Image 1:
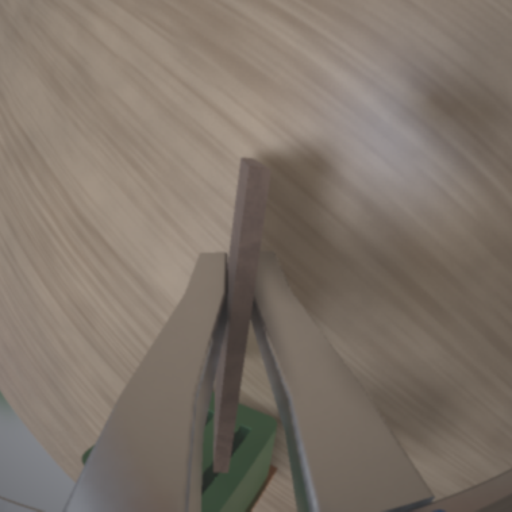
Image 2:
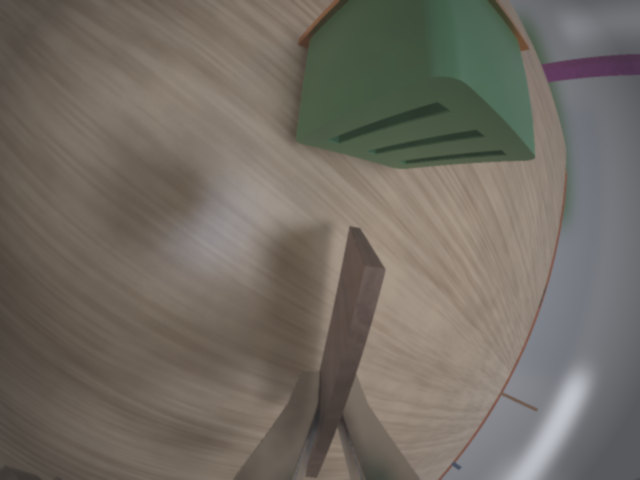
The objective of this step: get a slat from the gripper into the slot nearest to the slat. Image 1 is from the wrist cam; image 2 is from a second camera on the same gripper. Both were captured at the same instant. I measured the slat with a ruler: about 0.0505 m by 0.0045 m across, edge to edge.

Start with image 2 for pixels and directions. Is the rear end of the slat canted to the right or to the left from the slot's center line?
Left

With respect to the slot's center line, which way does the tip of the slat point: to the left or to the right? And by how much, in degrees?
Right, 5°

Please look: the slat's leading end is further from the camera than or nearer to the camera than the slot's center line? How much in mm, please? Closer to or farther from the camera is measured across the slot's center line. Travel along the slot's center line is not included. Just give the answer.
Nearer, 0.7 mm

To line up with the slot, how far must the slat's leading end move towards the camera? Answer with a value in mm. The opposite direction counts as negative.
-0.7

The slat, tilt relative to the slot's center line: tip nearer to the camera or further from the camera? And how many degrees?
Nearer, 7°

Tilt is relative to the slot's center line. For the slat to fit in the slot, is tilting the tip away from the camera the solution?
Yes

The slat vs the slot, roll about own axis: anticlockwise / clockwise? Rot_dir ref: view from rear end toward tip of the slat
Anticlockwise

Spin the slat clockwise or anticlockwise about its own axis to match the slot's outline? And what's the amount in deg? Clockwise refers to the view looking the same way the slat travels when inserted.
Clockwise, 30°
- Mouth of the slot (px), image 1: (217, 464)
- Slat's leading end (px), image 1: (220, 419)
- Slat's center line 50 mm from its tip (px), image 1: (234, 299)
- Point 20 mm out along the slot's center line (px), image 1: (217, 440)
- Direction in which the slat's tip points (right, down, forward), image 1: [-0.13, 0.98, 0.11]
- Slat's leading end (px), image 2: (362, 240)
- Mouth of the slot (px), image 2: (375, 127)
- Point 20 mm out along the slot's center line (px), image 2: (371, 189)
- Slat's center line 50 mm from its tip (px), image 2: (331, 371)
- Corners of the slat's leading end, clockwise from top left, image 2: (349, 225), (360, 227), (386, 268), (365, 265)
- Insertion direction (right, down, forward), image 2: [0.10, -0.99, -0.09]
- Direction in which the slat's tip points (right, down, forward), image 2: [0.16, -0.96, -0.22]
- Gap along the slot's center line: 35.4 mm
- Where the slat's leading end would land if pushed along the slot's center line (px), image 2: (372, 126)
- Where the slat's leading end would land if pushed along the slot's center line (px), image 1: (220, 466)

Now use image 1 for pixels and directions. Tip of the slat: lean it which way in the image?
Right

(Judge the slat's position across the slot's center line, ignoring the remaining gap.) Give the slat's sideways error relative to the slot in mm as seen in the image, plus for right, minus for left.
+1.2 mm

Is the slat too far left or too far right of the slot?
right
